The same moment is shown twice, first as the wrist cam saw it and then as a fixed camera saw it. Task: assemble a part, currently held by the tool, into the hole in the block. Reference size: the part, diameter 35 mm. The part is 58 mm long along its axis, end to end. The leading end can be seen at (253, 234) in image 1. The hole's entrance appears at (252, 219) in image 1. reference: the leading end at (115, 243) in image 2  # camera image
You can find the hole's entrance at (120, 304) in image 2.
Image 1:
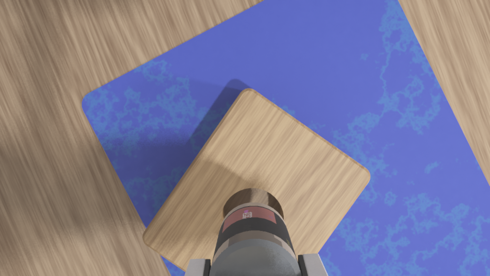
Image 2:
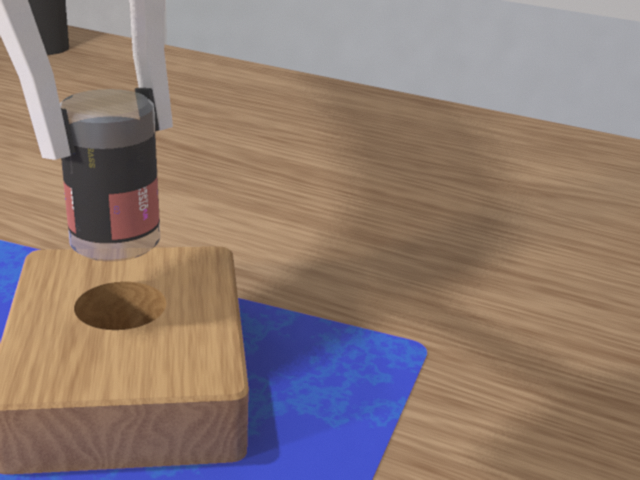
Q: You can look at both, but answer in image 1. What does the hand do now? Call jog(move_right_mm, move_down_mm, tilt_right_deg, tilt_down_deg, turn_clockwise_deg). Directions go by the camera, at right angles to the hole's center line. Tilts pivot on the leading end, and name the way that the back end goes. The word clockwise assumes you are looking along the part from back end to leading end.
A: jog(-0.1, -0.7, 0, -2, 0)
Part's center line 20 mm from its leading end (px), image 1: (253, 249)
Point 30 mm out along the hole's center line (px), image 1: (253, 234)
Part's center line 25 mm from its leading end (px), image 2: (111, 184)
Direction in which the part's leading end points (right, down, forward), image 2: [-0.03, 0.89, 0.45]
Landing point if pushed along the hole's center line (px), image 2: (119, 304)
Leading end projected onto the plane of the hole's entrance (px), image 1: (252, 220)
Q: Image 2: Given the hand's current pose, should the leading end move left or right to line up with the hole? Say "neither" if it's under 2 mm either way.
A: neither
